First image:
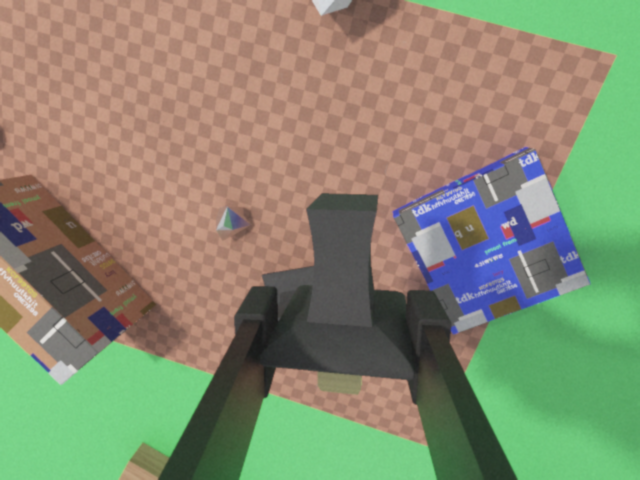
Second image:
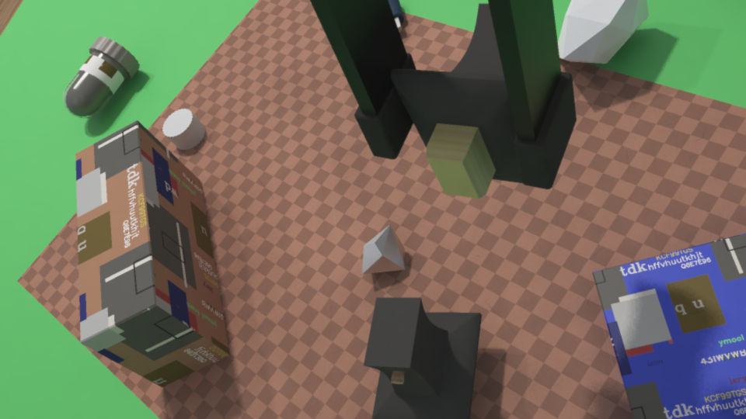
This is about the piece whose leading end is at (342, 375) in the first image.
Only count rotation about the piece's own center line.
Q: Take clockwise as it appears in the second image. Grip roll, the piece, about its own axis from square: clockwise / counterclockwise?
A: counterclockwise
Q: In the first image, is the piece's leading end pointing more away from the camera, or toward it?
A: away
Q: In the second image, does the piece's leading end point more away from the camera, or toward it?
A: toward
